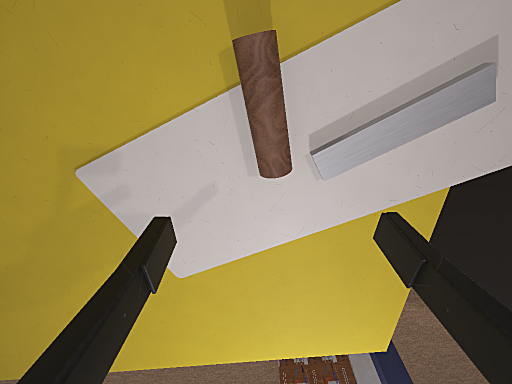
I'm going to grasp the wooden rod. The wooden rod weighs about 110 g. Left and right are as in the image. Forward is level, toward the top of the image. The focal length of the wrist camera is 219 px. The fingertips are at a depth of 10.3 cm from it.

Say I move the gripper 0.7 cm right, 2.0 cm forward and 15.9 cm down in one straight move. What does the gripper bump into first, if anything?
Nothing
